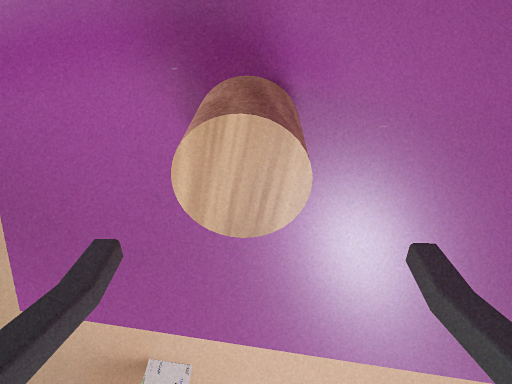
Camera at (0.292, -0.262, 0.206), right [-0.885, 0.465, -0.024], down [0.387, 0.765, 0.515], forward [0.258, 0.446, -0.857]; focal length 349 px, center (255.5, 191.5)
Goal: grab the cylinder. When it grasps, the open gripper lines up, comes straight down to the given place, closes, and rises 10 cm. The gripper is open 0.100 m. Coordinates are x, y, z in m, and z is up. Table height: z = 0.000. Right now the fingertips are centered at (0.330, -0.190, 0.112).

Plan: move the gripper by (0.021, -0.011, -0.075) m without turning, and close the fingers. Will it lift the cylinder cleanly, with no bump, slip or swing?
Yes
